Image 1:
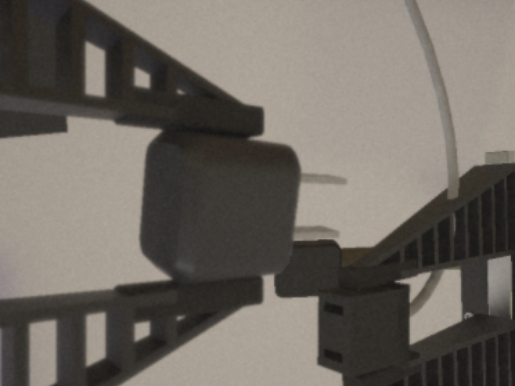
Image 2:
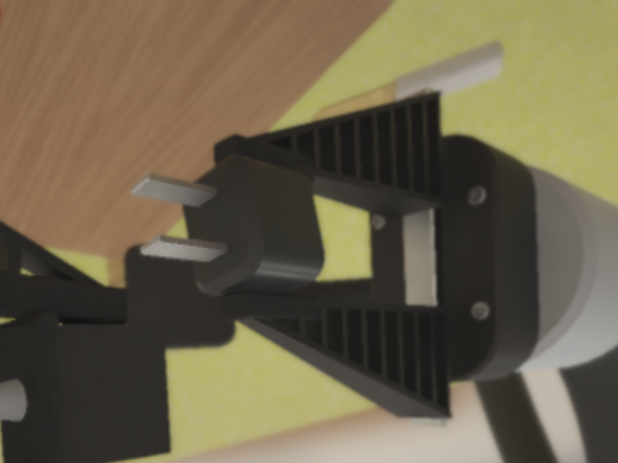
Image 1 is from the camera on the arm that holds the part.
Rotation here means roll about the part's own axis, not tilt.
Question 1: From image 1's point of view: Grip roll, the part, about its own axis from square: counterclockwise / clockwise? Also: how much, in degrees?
clockwise, 11 degrees

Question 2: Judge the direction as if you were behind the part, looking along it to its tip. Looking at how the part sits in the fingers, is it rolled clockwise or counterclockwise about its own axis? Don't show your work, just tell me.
clockwise
